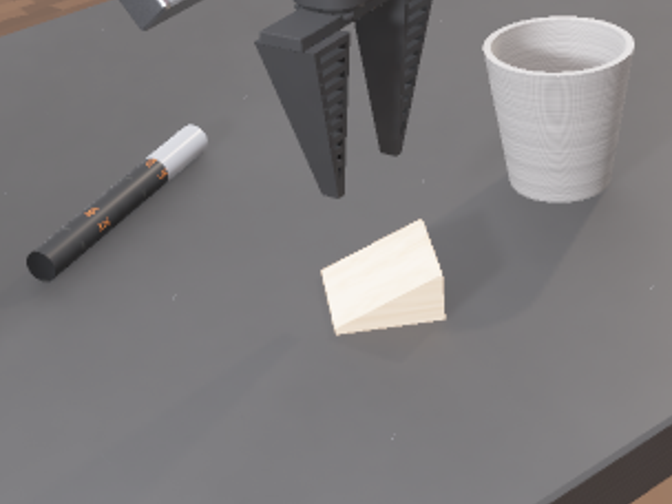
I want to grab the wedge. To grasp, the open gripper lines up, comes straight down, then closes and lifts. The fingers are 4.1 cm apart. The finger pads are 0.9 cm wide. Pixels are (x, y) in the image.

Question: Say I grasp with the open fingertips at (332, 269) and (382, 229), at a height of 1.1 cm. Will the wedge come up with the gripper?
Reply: No.
